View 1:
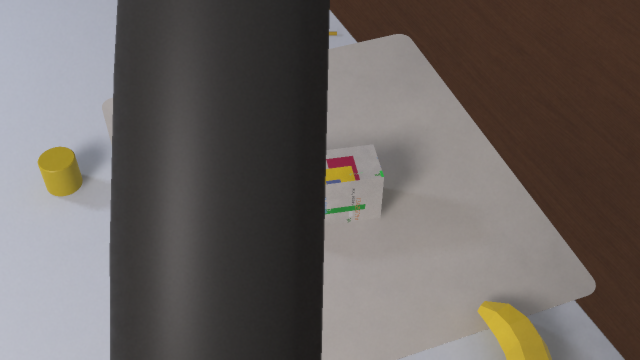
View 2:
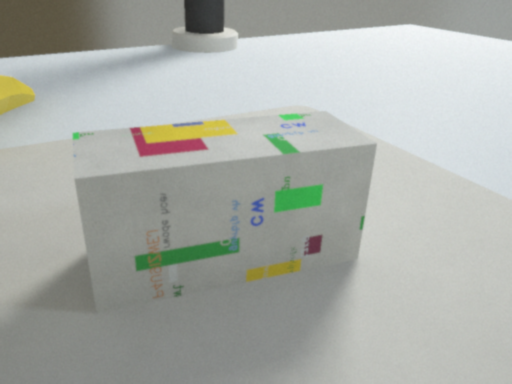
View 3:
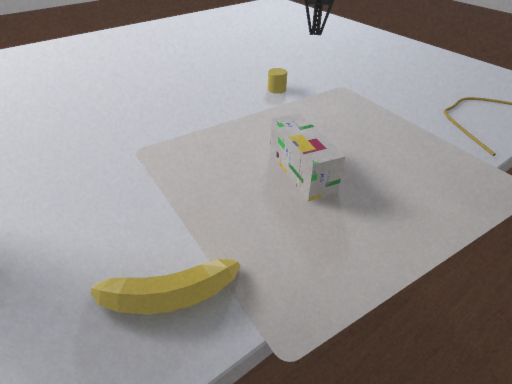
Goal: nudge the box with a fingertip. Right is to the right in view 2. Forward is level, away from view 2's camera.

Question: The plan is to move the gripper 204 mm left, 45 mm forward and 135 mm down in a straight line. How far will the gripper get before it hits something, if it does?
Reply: All the way
